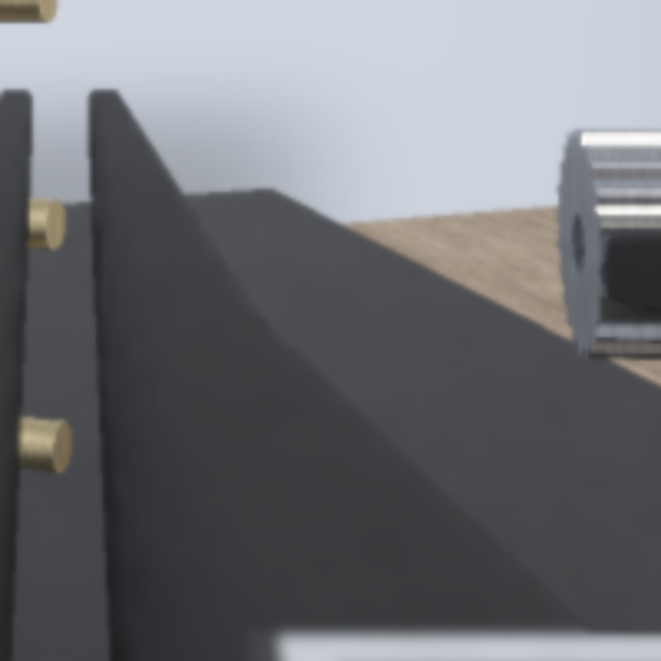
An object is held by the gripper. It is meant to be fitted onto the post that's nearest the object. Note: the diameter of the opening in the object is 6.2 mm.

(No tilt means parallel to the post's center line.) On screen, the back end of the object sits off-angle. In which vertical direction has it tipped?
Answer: Up

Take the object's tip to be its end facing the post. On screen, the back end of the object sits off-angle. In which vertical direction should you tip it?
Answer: Down

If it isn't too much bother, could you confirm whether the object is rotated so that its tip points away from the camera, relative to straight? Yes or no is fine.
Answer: No

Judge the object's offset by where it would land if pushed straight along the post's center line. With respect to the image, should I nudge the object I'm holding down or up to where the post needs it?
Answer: down
